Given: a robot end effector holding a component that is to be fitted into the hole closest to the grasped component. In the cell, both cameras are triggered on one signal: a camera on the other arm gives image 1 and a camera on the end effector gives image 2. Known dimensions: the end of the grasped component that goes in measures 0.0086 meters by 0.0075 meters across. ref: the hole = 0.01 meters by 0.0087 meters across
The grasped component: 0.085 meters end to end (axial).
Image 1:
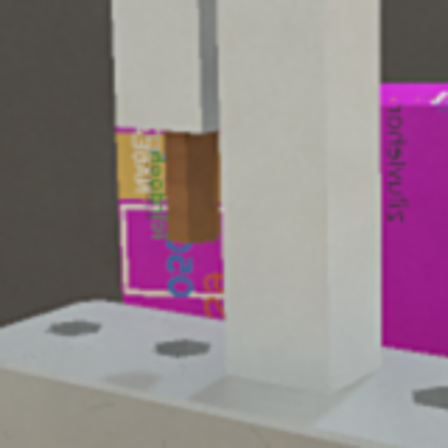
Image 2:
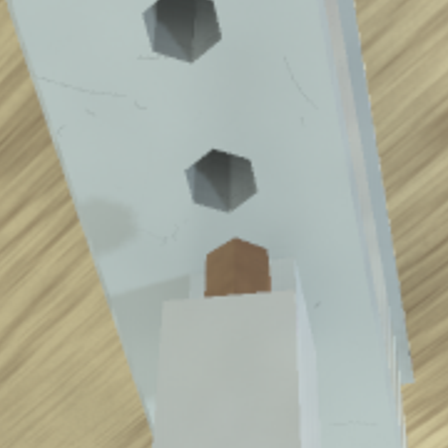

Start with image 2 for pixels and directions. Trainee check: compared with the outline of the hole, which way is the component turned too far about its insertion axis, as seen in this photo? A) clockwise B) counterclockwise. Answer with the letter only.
A
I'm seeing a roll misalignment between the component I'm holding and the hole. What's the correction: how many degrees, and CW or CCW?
5° CCW
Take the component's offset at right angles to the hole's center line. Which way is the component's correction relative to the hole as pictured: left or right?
Left
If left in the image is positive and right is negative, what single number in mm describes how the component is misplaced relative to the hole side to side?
-2.4 mm
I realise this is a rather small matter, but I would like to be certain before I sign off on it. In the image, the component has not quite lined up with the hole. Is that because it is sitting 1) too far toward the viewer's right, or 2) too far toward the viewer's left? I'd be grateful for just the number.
1
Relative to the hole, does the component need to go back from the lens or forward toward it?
Forward toward the lens, 1.0 mm.
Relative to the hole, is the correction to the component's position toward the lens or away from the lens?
Toward the lens
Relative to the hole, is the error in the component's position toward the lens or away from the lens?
Away from the lens
